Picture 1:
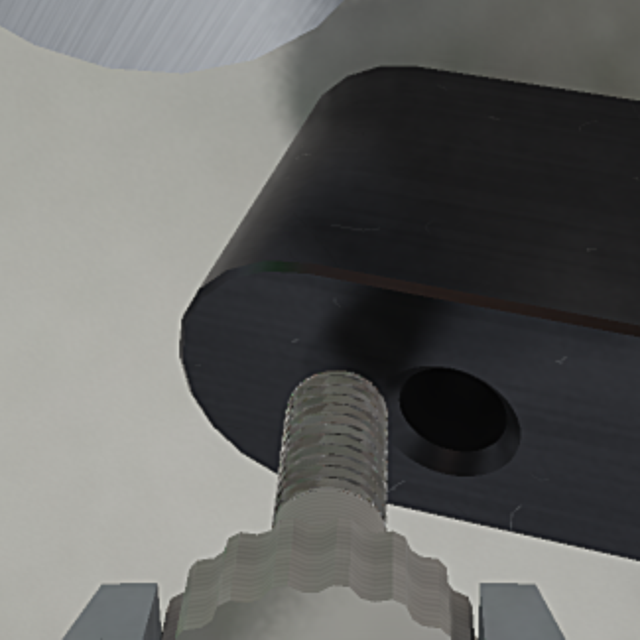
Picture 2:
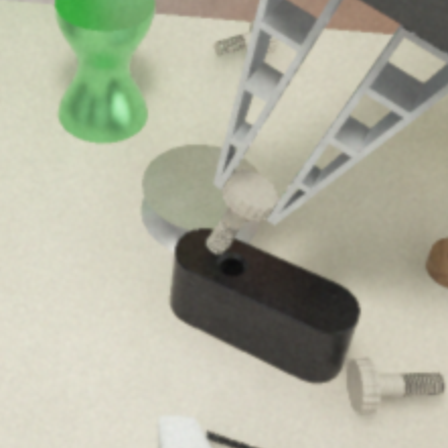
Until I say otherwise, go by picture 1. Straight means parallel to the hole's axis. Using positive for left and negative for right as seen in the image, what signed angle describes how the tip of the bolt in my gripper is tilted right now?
12°
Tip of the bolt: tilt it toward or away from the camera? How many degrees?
Toward, 15°
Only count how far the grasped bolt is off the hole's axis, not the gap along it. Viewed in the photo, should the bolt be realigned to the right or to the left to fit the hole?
Right
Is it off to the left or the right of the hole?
left
